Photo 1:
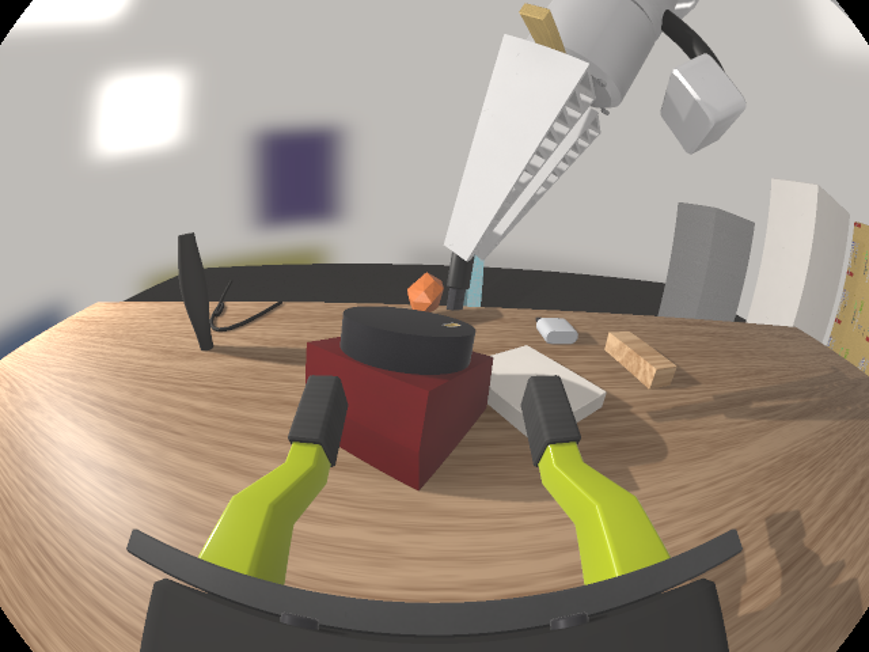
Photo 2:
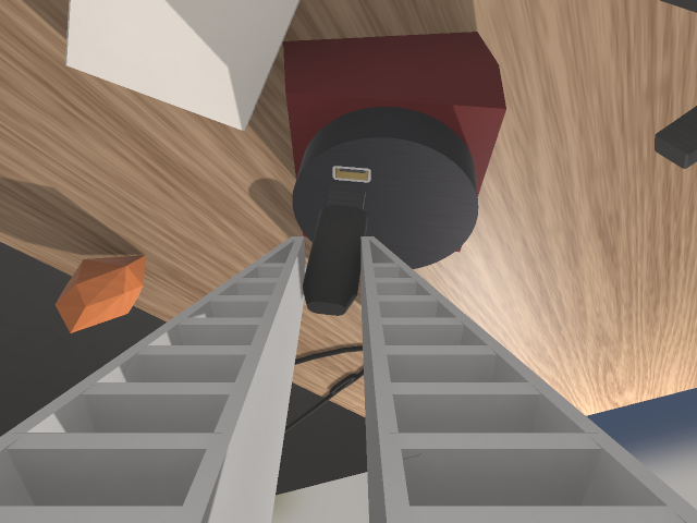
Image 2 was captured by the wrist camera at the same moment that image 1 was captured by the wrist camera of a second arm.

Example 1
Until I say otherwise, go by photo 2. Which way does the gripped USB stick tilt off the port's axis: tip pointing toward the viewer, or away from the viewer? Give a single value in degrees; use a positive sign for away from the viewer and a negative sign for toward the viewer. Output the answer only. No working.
0

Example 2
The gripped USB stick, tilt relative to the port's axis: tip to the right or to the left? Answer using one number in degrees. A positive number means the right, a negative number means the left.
0
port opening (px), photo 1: [451, 325]
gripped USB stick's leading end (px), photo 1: [454, 309]
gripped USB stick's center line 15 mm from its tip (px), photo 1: [458, 282]
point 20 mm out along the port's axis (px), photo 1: [457, 289]
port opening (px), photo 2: [351, 174]
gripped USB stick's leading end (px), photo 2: [348, 190]
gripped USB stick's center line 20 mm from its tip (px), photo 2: [340, 232]
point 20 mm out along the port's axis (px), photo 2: [344, 213]
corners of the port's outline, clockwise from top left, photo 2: [335, 167], [368, 170], [368, 180], [335, 177]
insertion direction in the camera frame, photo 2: [0.12, -0.79, 0.61]
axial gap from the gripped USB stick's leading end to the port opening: 8.8 mm
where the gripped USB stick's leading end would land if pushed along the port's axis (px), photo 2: [351, 174]
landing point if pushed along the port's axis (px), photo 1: [451, 325]
